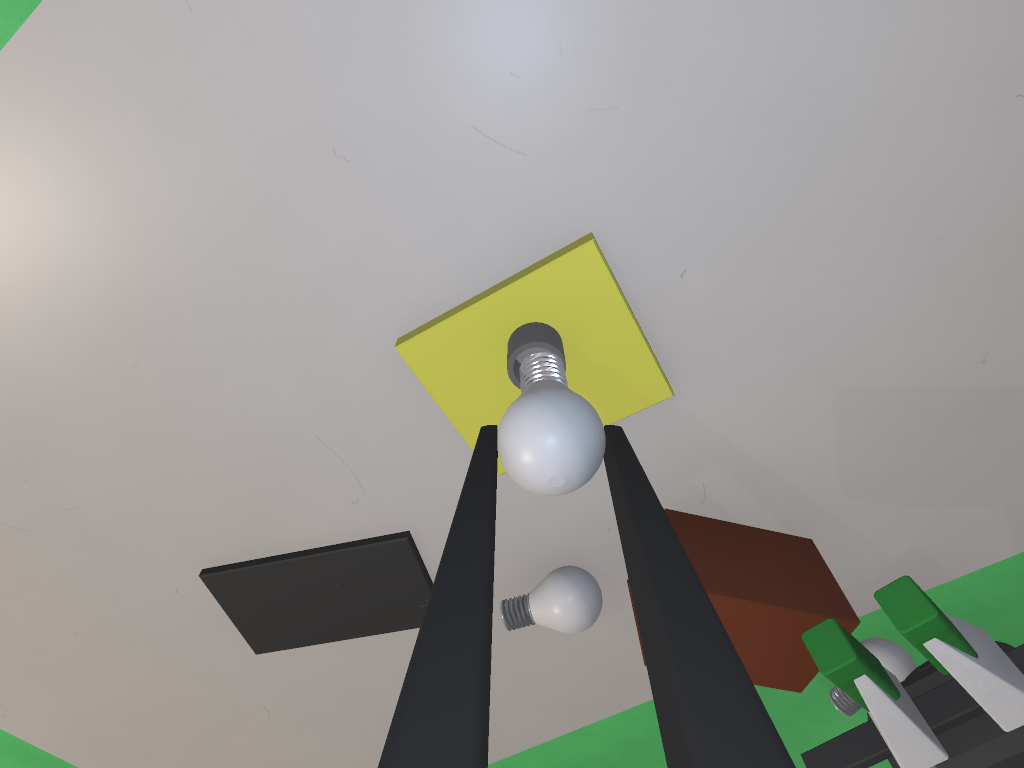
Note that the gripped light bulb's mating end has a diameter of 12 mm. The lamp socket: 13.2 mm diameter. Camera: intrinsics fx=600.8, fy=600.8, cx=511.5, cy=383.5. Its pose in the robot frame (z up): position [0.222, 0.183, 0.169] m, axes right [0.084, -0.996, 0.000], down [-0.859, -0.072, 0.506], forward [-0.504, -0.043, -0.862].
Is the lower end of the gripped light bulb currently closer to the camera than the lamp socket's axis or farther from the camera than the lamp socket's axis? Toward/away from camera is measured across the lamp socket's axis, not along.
closer

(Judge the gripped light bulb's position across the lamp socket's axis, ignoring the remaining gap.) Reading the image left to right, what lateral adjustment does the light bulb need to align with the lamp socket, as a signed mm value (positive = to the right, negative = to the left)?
-1.4 mm

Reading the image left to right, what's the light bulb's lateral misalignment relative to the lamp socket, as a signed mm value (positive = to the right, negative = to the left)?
+1.4 mm

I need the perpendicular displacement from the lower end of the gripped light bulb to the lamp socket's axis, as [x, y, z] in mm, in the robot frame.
[-6.4, 0.2, 0.0]

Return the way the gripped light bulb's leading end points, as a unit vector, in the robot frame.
[0.15, 0.05, -0.99]

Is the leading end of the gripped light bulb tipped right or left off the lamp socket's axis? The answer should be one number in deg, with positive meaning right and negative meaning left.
-1

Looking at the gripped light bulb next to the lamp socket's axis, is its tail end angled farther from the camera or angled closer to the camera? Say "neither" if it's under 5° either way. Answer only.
farther

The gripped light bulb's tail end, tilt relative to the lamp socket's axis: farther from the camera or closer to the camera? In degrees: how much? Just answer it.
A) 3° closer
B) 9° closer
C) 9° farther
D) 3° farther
C

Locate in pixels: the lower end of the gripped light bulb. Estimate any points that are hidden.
[541, 368]

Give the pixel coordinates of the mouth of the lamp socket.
[536, 368]

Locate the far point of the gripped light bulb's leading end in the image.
[542, 385]

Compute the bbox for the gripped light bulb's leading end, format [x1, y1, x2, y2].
[519, 350, 563, 385]

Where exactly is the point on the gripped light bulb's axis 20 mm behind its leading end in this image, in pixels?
[548, 420]

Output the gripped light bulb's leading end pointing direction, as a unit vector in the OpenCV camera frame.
[-0.04, -0.64, 0.77]

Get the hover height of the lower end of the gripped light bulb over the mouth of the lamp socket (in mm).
11.6

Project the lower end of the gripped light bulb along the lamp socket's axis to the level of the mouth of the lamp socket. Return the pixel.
[539, 348]

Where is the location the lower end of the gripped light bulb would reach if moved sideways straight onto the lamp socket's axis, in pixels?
[538, 389]
